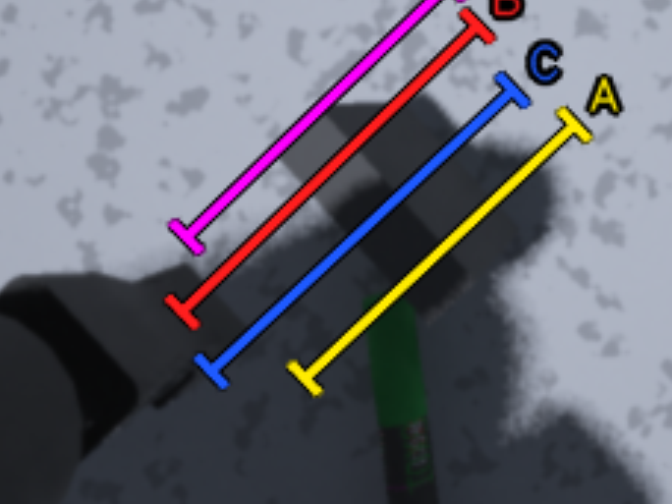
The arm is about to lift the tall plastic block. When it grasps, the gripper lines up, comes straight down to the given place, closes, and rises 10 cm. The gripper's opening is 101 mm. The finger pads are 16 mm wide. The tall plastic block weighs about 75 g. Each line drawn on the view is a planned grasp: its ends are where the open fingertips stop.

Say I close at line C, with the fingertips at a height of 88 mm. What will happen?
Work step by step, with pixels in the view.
Open fingertips: (211, 371) and (512, 90)
Way in: clear.
Between the pads: nothing. They close 2 mm short of it.
Answer: The fingers miss it, and close on air.
